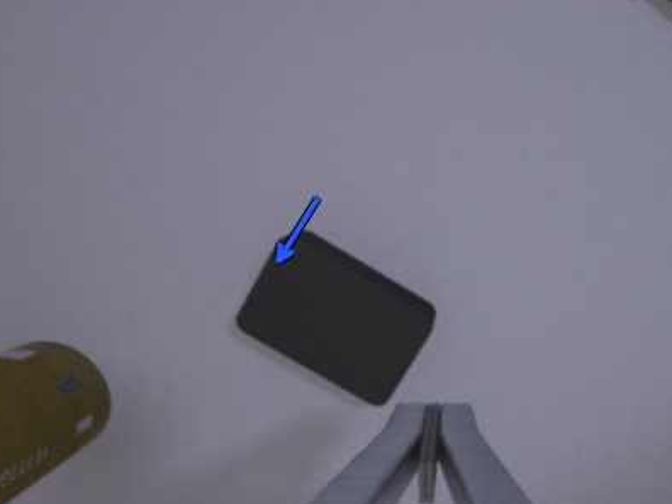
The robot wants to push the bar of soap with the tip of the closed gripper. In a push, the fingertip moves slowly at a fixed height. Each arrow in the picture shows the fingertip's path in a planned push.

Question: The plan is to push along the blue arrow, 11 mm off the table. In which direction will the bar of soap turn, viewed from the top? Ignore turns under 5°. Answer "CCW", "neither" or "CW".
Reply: CCW
